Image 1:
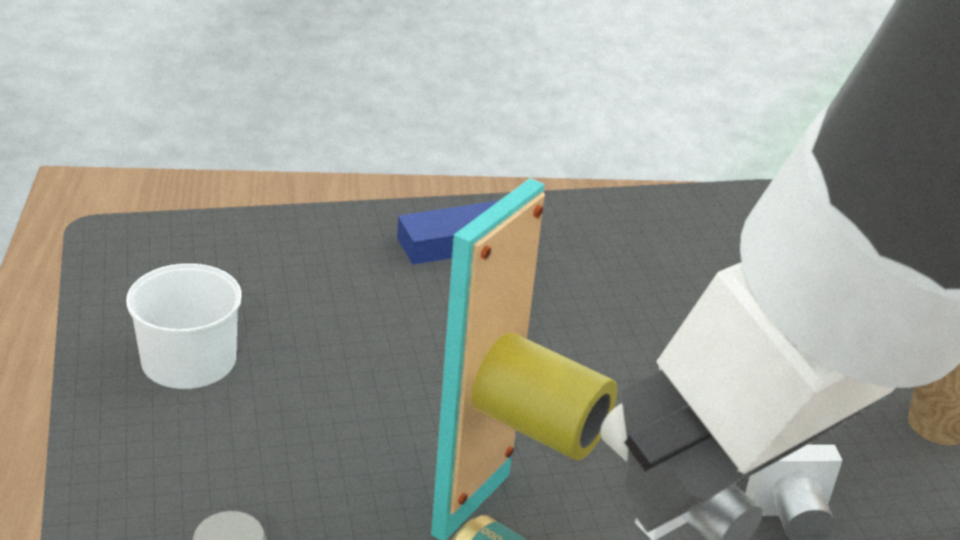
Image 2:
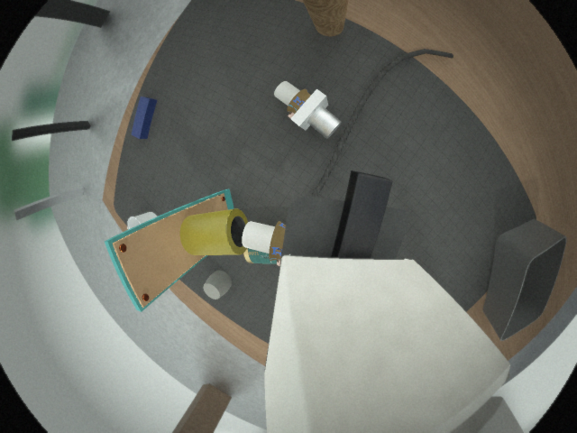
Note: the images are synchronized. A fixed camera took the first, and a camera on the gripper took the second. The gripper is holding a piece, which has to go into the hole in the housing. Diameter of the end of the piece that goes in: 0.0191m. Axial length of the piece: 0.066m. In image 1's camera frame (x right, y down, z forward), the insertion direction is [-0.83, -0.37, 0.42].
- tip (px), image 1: (618, 420)
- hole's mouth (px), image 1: (595, 420)
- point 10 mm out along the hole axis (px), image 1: (617, 431)
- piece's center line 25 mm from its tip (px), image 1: (662, 459)
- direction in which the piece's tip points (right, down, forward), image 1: [-0.60, -0.52, 0.61]
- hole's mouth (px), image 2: (239, 231)
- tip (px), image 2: (247, 234)
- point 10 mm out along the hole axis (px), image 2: (250, 230)
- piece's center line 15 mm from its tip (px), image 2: (267, 238)
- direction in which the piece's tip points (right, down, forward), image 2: [-0.97, -0.20, 0.16]
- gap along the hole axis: 9.6 mm
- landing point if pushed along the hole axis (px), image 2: (235, 234)
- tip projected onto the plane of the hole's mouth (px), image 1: (596, 410)
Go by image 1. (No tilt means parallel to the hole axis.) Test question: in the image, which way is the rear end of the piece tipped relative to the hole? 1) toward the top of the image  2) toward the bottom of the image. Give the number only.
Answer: 2
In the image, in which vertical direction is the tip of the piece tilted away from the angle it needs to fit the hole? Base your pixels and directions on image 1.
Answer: Up
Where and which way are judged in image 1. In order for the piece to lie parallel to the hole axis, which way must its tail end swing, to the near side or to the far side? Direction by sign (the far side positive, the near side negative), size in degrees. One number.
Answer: 13
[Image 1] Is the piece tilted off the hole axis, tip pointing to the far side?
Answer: yes
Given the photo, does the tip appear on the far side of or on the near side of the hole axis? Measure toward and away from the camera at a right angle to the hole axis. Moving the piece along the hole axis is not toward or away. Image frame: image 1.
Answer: near side
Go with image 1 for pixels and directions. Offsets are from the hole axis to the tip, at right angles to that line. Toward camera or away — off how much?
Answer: 4.2 mm toward the camera.
